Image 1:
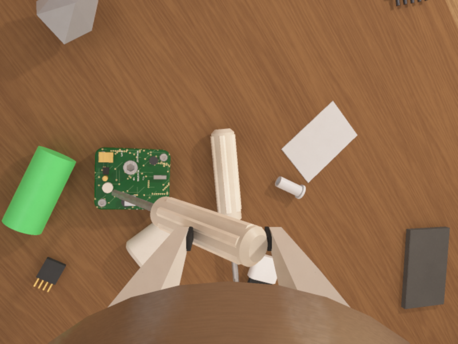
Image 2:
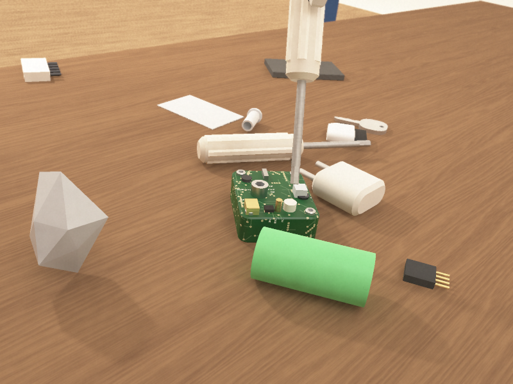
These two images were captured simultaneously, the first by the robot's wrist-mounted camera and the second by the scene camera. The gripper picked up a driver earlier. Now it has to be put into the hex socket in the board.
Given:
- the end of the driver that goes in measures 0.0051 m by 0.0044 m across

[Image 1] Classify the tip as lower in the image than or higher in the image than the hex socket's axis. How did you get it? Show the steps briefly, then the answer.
Tip at (114, 192), hex socket at (130, 167)
Gap along the axis ≈ 6.4 mm
Pushed straight in, it lands at (114, 191)
Its miss has a component of 23.3 px down in the image
Scale that way ≈ 1.38 px/mm
Offset = 23.3 / 1.38 = 16.9 mm
Final answer: lower
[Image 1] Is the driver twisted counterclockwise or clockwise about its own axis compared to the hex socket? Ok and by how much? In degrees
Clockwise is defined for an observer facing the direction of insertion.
Unclear from this view: probably between 14° clockwise and 19° counterclockwise. I'd look again from closer, or from another side.
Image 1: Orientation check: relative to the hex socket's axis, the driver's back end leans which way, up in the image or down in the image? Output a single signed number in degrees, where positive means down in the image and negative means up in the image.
+4
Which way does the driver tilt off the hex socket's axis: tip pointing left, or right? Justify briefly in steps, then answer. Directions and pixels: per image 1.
Tip at (114, 192)
50 mm back along its center line: (153, 207)
If it were straight, that would be at (112, 205)
The difference has a component of 41.1 px right
At about 1.74 px/mm, that's 41.1 / 1.74 = 23.6 mm
Its back end leans asin(23.6 / 50) = 28° that way, so its tip points left
Final answer: left
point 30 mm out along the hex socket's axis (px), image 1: (131, 171)
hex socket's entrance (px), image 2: (260, 183)
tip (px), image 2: (294, 184)
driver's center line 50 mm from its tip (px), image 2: (300, 95)
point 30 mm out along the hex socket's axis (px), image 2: (265, 137)
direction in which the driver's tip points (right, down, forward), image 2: [-0.07, 1.00, 0.04]
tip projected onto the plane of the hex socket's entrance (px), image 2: (292, 193)
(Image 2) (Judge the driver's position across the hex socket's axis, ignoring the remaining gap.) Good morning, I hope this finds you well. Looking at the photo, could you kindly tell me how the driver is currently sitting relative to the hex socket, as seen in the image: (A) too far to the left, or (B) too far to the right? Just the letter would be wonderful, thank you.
B
